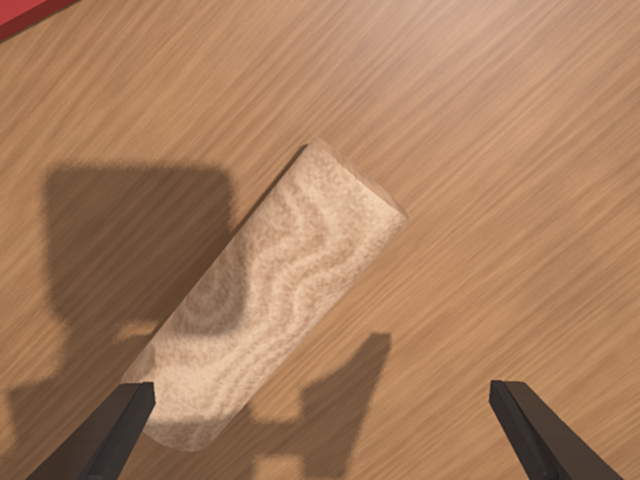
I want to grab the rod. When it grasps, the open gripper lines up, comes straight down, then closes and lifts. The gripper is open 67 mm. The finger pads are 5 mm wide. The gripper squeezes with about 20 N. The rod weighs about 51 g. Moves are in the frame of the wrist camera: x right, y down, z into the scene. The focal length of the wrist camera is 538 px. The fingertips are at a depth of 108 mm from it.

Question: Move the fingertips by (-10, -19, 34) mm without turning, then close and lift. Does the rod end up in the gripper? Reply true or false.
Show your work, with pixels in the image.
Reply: Open fingertips: (156, 283) and (410, 282)
Their height above the table: 30 mm
Way in: clear.
The fingers overlap it by 4 mm from their tips.
They meet a corner or a slope.
That's too steep for friction to hold.
Answer: false
